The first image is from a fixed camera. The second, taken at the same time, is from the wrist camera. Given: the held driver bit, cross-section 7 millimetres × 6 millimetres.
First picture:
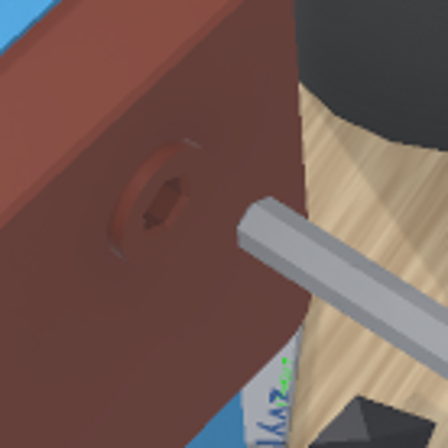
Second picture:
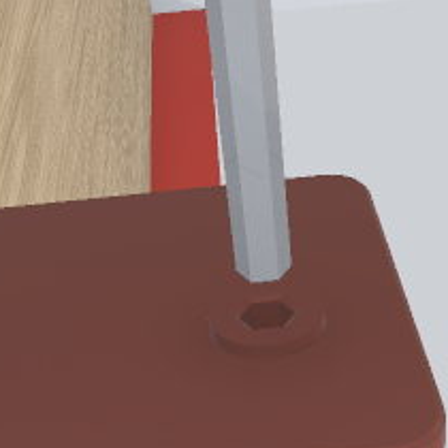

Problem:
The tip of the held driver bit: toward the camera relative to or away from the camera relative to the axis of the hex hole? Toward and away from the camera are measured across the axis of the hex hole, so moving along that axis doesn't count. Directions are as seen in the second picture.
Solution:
toward
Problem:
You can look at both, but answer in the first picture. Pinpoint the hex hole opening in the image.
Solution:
[166, 206]
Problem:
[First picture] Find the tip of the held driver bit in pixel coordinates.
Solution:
[251, 219]
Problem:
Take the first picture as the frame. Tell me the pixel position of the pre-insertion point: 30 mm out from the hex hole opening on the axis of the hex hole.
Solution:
[364, 333]
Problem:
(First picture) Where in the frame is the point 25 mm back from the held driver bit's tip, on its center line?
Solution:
[418, 325]
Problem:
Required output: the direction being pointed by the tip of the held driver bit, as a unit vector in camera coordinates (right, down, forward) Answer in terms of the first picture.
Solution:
[-0.75, -0.47, 0.46]
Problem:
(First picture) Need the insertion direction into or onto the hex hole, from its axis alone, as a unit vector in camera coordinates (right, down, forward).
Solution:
[-0.75, -0.47, 0.46]
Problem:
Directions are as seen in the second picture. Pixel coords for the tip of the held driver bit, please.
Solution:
[264, 270]
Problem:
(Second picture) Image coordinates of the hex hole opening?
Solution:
[266, 310]
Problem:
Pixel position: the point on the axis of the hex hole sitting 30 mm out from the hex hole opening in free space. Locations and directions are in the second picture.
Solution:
[246, 101]
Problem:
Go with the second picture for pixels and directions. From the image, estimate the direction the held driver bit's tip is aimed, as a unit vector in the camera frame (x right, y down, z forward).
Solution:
[0.07, 0.82, 0.57]
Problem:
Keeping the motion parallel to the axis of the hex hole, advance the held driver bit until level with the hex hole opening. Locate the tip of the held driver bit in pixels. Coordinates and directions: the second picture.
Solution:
[269, 330]
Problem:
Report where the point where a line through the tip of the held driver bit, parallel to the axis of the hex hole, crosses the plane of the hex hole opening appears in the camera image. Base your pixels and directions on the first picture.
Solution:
[191, 181]
